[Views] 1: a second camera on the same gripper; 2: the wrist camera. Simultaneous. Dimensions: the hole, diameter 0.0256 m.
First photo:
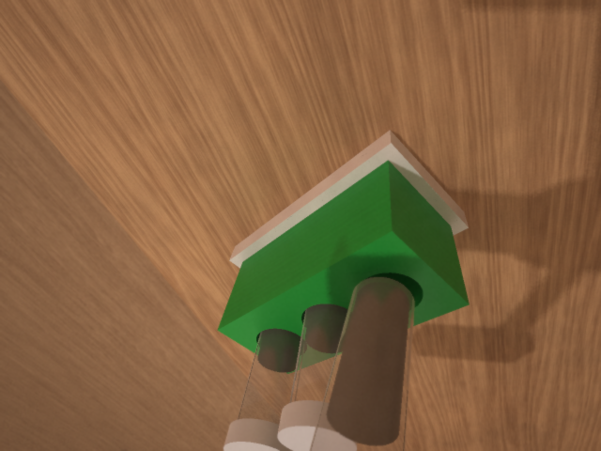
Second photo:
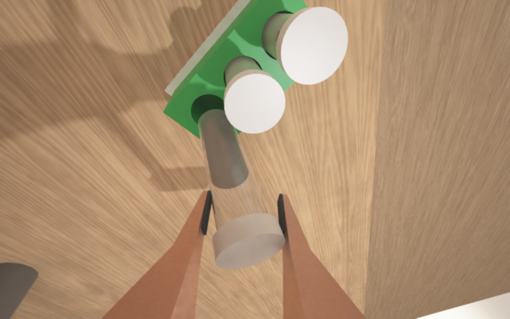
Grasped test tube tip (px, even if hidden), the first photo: [383, 299]
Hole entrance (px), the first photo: [389, 294]
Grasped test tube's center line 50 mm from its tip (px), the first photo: [361, 425]
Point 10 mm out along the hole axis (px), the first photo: [390, 315]
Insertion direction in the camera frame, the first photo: [0.15, -0.64, 0.75]
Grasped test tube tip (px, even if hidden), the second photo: [215, 123]
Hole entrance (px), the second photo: [210, 112]
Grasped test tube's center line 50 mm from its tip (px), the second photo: [230, 177]
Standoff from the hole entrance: 6.9 mm
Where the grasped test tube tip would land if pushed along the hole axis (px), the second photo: [215, 119]
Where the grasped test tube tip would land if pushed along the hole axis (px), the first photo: [382, 285]
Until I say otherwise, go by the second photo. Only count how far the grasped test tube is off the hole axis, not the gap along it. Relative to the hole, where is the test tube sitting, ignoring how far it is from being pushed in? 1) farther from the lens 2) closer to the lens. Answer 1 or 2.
1
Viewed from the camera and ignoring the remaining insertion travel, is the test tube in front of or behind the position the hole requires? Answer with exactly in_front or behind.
behind
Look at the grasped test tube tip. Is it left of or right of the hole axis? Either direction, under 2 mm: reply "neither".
Right
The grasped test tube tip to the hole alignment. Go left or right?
Left
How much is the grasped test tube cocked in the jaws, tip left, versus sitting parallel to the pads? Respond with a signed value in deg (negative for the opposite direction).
17
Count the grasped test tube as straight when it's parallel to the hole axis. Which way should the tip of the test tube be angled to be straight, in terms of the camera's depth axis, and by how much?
Away from the camera, 7°
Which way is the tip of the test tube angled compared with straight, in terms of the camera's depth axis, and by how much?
Toward the camera, 7°
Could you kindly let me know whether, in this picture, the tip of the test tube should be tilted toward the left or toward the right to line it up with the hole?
The tip should be tilted toward the right.
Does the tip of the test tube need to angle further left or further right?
Further right
